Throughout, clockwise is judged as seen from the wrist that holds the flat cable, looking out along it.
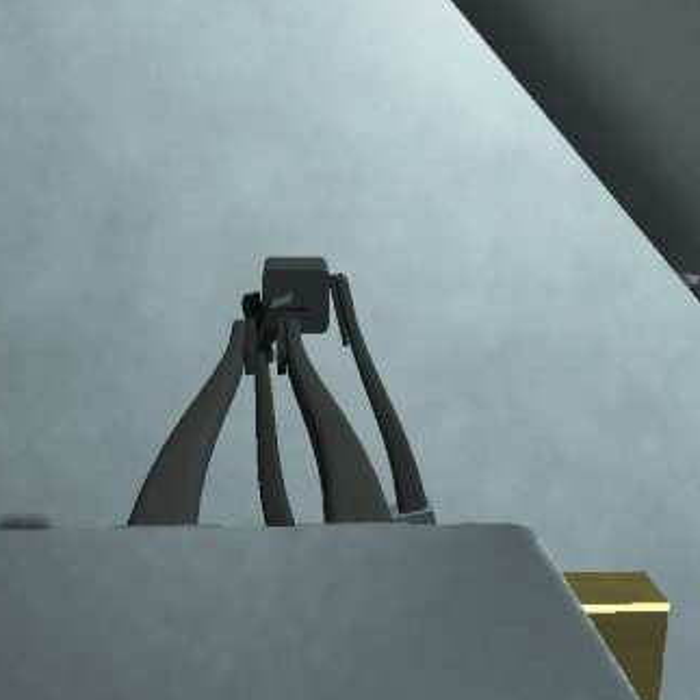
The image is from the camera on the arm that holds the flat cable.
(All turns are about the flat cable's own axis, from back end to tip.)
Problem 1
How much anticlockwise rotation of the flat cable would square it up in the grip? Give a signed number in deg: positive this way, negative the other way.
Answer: -23.0
